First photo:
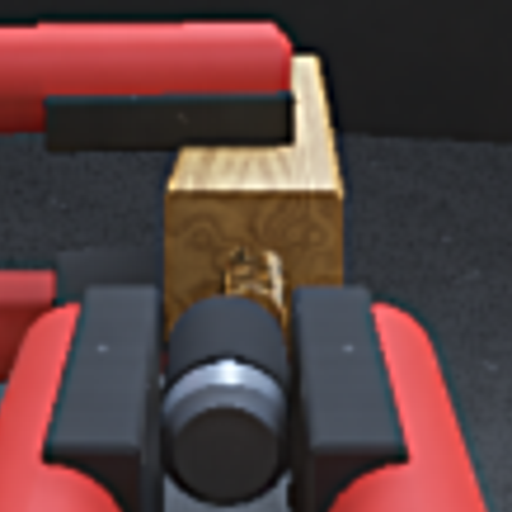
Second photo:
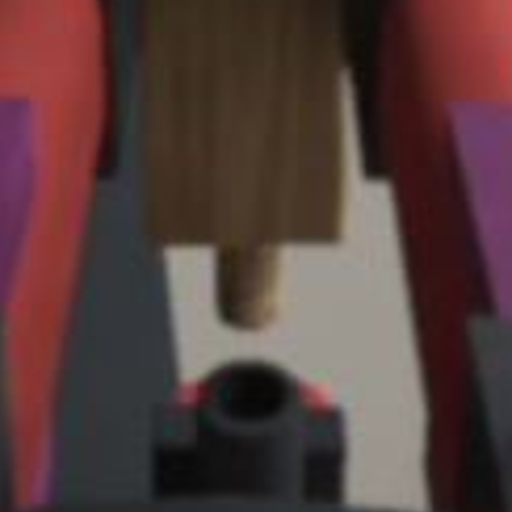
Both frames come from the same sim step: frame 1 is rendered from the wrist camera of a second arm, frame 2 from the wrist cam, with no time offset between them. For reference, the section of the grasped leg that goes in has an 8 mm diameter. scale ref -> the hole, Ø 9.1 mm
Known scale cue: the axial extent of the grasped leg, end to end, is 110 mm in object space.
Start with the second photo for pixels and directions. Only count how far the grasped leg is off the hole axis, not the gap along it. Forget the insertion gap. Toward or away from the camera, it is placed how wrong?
Too far away from the camera
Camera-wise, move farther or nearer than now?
Nearer
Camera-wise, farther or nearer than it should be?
Farther
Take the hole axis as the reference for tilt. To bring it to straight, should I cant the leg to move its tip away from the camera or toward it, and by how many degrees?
Tip away from the camera, 2.1°
